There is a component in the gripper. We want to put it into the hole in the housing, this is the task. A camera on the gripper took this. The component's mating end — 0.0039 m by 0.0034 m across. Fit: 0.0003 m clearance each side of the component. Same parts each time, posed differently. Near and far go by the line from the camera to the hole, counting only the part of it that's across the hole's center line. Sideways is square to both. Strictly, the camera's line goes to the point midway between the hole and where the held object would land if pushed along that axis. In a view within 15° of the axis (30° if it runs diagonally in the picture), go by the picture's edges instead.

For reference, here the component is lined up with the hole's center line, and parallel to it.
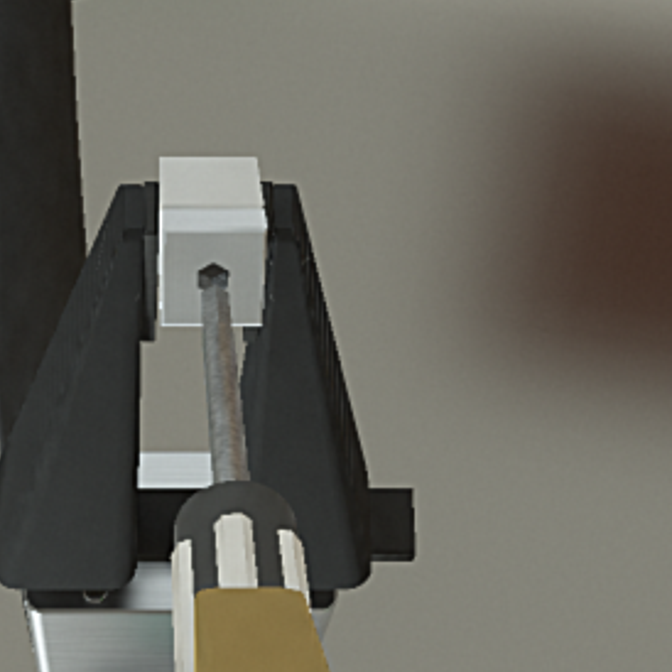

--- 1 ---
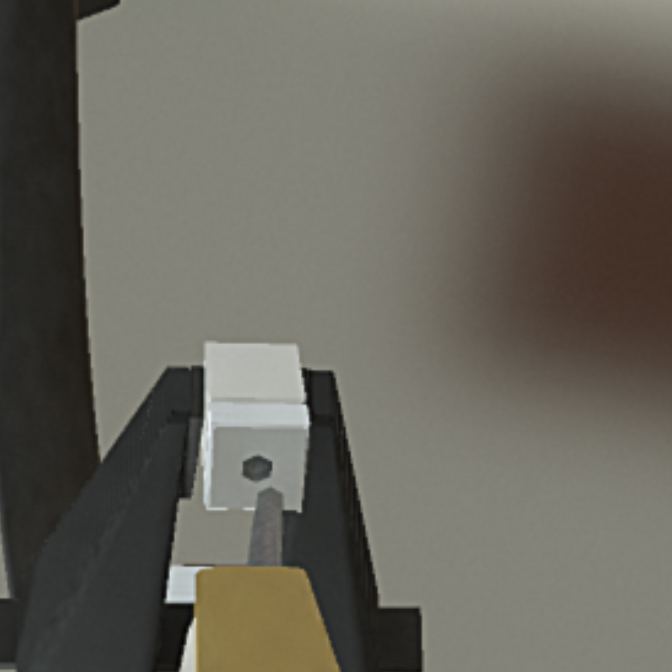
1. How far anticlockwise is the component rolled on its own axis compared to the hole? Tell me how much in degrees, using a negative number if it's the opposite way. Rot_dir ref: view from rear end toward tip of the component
2

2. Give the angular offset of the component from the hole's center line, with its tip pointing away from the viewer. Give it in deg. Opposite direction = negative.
19

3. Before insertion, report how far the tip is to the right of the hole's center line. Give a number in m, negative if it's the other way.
0.0013

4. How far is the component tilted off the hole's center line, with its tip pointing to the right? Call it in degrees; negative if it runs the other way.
3
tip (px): (270, 500)
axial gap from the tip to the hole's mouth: 0.0080 m

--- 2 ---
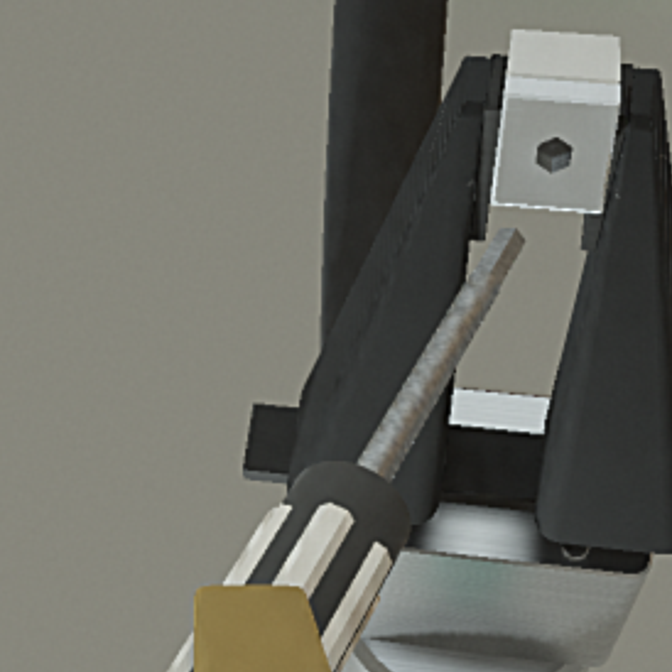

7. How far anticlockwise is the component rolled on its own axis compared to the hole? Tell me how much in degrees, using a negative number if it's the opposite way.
-18

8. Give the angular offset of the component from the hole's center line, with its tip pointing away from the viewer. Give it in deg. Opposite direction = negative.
-8

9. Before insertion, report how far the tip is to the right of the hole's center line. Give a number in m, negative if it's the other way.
-0.0042

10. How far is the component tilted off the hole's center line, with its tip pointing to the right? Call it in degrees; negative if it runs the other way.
15

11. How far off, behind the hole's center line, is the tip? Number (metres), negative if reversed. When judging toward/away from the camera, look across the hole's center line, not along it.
0.0074
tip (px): (510, 239)
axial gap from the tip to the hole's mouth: 0.0071 m

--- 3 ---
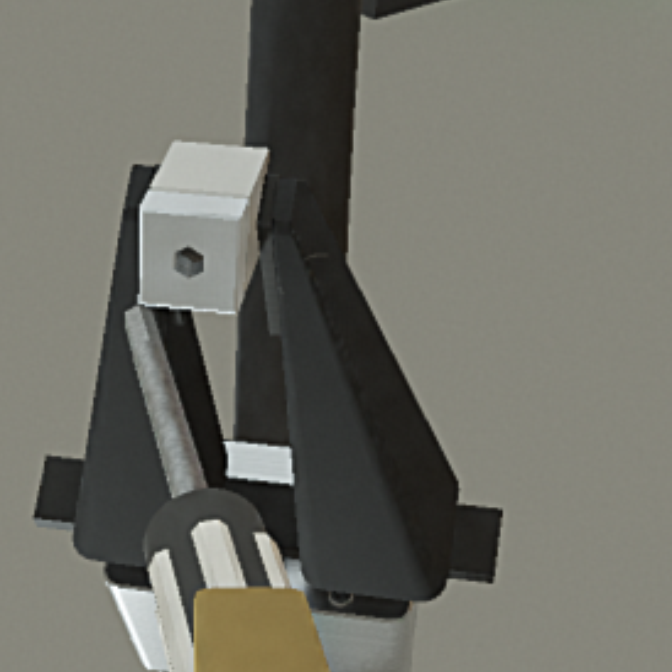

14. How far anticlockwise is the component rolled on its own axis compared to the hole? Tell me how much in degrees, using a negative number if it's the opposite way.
0

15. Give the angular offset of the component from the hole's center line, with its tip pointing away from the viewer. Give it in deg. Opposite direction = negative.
9

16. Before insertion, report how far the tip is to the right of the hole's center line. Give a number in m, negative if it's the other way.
-0.0029

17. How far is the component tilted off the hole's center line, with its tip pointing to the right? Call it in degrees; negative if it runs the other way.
-18

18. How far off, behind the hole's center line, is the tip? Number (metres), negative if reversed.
0.0038
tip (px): (138, 317)
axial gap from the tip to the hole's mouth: 0.0117 m

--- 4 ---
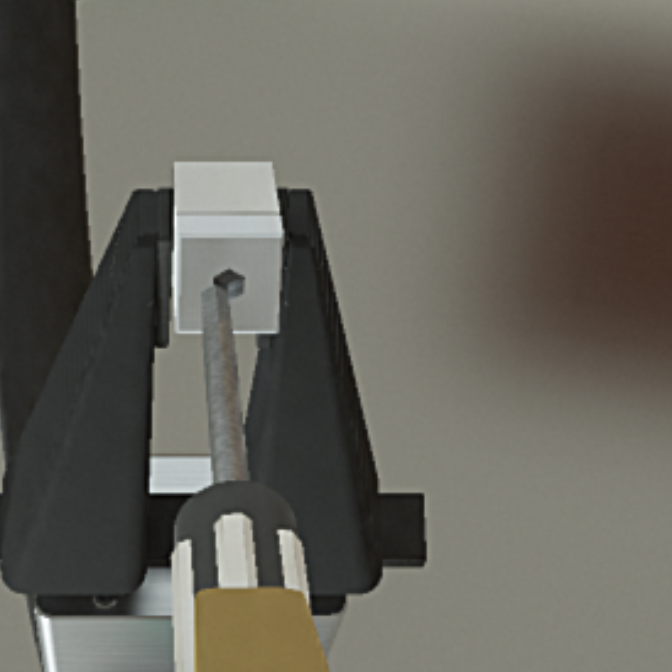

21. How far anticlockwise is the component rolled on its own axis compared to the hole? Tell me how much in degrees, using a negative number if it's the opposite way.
0

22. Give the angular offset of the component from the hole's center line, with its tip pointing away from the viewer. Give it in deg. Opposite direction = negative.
0

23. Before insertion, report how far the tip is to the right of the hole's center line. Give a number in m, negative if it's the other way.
-0.0019

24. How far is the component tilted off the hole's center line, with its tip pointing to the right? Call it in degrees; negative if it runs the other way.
0

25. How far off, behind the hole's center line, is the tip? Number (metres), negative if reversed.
-0.0002
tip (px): (214, 298)
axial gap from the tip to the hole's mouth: 0.0036 m

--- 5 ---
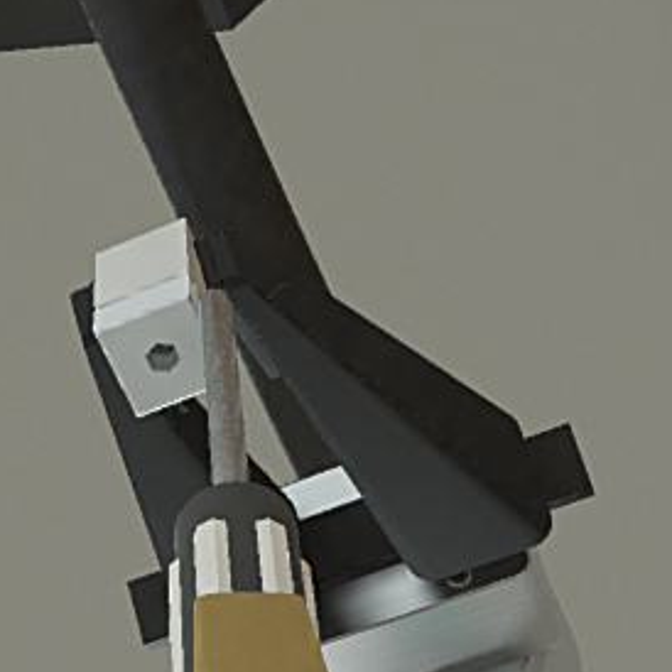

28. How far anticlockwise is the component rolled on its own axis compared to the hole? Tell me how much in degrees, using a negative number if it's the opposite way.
-1

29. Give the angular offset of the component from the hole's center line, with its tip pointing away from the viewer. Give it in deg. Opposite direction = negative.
0

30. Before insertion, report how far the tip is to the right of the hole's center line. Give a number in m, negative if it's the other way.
0.0070

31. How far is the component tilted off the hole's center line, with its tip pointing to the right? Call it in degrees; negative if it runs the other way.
0

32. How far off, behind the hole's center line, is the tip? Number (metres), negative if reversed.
-0.0076
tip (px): (215, 300)
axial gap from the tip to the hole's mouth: 0.0002 m

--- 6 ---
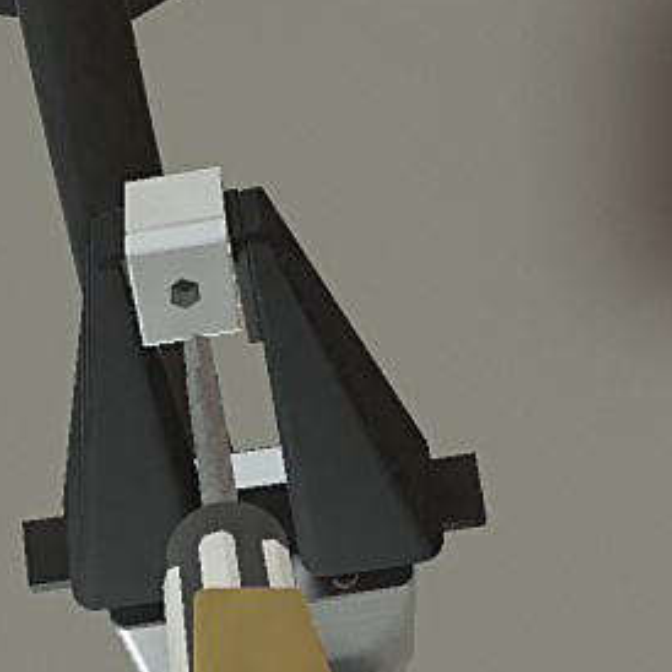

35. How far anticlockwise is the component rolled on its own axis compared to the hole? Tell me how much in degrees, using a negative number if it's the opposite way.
0

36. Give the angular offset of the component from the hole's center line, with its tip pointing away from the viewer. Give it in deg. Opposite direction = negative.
4

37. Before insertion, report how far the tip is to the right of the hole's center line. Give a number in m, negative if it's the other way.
0.0012

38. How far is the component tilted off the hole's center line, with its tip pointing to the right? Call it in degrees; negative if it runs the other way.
-2

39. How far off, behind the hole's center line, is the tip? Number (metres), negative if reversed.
0.0024
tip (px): (197, 346)
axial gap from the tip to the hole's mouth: 0.0100 m

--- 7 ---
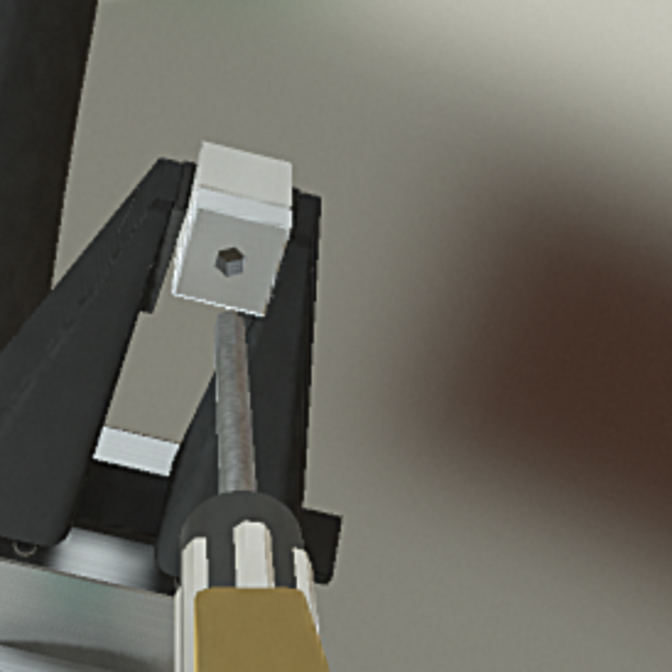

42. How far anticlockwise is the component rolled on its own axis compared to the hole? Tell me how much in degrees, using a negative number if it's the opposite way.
-1

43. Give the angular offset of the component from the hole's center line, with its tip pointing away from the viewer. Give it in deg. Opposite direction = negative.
1

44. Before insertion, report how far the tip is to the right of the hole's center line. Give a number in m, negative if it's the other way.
0.0002

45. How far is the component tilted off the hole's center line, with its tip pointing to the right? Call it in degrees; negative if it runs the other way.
-3

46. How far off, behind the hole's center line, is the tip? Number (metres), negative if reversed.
-0.0012
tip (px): (229, 322)
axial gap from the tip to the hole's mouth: 0.0204 m
